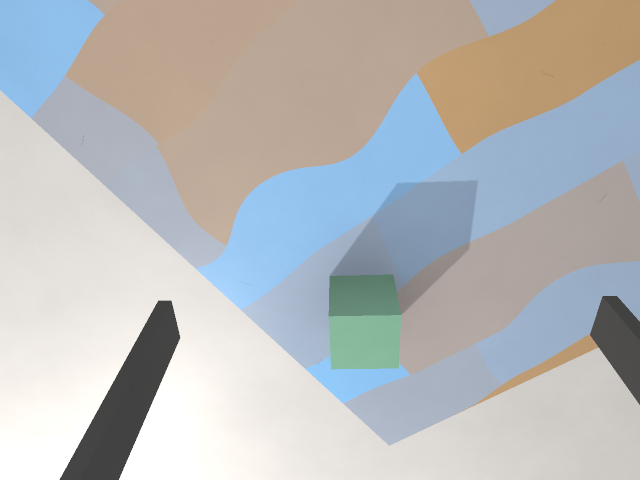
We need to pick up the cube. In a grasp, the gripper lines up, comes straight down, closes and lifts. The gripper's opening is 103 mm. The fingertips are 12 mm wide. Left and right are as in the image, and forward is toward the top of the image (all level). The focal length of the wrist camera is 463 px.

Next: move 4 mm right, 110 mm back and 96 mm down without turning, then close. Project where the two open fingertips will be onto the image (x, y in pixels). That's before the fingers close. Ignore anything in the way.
(266, 364) and (455, 363)

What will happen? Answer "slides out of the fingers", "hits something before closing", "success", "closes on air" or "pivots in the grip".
closes on air
